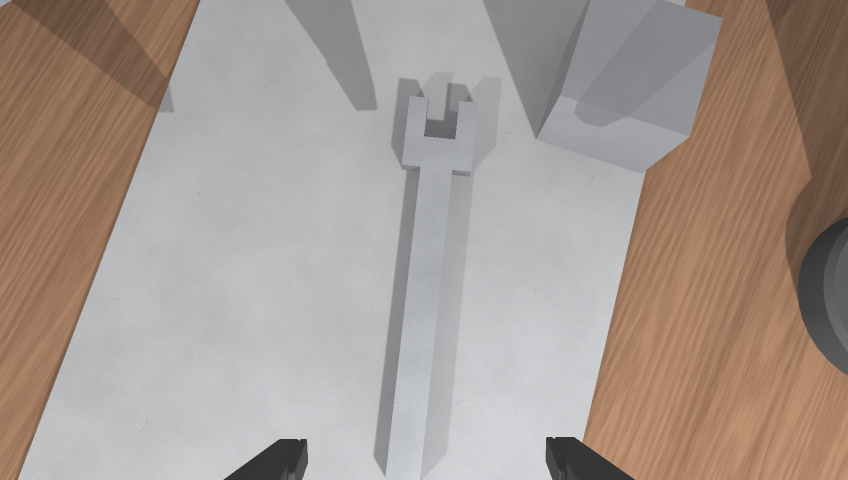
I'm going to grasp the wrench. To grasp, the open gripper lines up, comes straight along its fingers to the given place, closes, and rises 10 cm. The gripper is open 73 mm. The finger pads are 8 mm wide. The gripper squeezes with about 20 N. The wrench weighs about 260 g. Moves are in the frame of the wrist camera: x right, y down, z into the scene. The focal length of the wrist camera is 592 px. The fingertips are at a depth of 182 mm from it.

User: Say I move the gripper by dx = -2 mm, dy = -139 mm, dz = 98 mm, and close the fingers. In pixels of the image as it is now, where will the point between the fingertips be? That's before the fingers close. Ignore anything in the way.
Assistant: (421, 81)

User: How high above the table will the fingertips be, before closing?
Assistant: 34 mm

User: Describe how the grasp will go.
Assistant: The fingers miss it, and close on air.
